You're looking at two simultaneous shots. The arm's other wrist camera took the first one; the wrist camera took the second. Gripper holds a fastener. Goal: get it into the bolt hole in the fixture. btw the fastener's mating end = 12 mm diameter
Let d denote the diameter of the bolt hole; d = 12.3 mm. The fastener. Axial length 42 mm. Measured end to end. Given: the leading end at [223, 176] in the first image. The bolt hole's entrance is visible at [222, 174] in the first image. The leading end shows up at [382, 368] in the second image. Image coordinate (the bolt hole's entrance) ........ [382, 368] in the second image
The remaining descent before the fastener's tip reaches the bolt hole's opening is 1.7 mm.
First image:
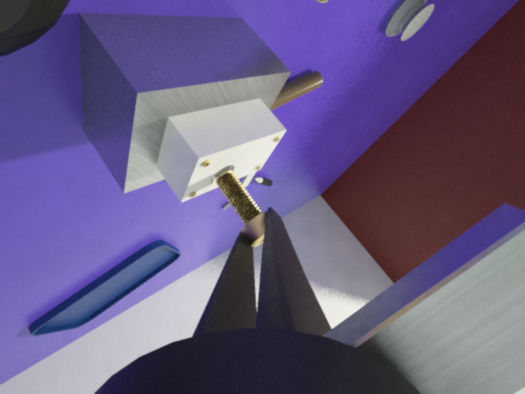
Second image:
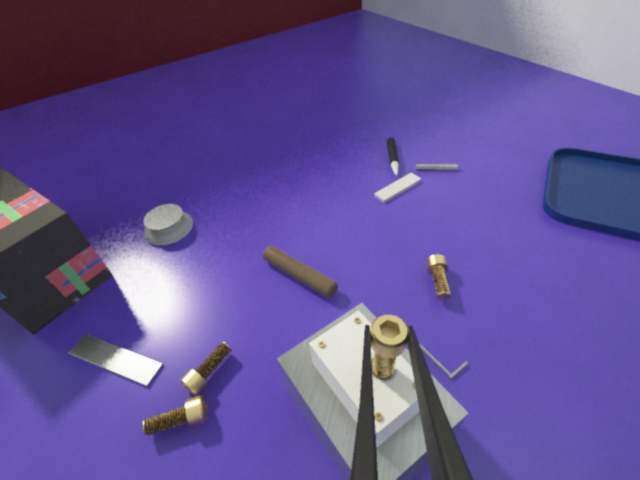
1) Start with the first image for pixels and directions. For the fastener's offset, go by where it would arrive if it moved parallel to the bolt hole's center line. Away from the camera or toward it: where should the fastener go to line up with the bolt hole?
Away from it

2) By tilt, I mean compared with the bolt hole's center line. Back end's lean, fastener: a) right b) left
b

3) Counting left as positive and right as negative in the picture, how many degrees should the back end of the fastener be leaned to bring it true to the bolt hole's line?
-2°
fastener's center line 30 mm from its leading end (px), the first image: [254, 219]
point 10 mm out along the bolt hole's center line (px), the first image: [233, 188]
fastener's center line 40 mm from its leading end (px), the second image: [389, 331]
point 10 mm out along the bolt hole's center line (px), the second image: [383, 359]
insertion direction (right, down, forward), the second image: [0.07, 0.70, 0.71]
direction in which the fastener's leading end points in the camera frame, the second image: [0.04, 0.70, 0.72]
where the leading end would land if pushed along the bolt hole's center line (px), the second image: [382, 369]
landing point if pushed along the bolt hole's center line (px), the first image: [222, 174]
